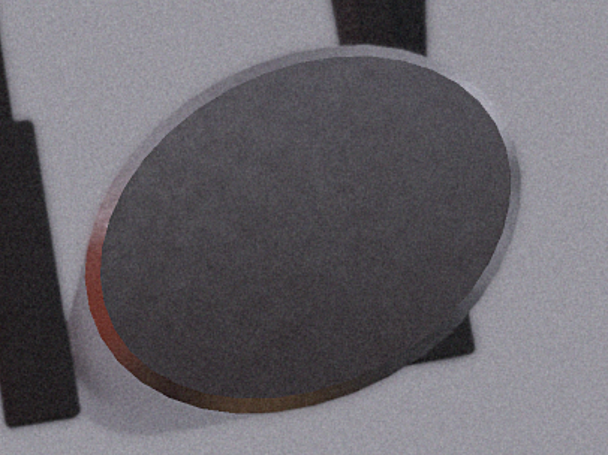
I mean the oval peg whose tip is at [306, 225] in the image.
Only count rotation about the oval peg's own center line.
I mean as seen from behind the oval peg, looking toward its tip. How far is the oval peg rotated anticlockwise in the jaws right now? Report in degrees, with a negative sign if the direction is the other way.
-19.4
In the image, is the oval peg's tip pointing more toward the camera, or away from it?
Toward
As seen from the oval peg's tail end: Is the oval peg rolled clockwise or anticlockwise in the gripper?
Clockwise
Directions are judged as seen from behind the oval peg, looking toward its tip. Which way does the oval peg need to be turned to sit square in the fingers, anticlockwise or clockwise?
Anticlockwise
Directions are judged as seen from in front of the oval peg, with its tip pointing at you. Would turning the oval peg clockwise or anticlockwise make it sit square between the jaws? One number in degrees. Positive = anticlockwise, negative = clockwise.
-19.4
